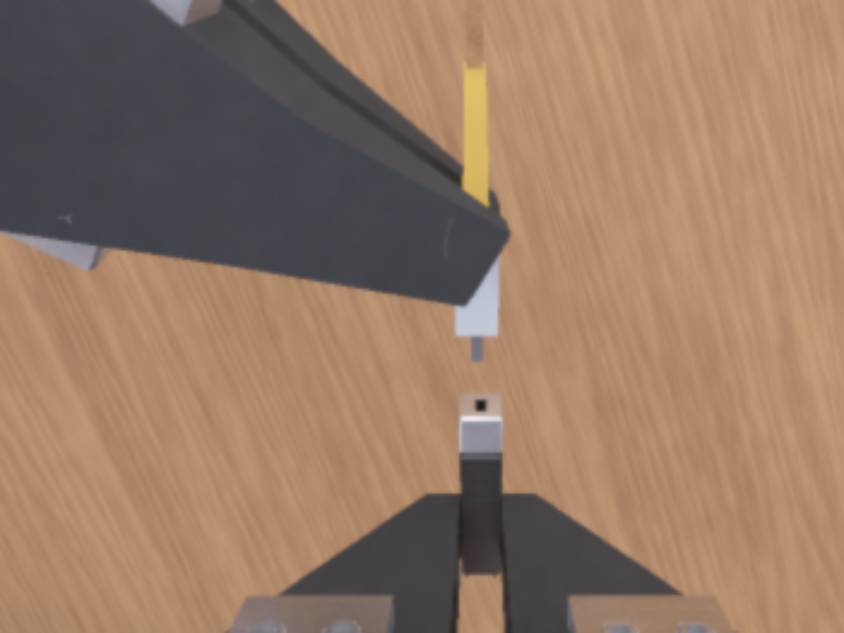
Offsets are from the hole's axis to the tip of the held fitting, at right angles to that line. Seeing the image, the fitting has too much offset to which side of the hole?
The left
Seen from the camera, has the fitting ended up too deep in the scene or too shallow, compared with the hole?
Too deep
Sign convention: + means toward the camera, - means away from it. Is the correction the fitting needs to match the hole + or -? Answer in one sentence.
The correction is +.
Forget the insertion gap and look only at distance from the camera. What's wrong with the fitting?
Too far from the camera.
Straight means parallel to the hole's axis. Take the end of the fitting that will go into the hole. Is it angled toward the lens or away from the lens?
Away from the lens
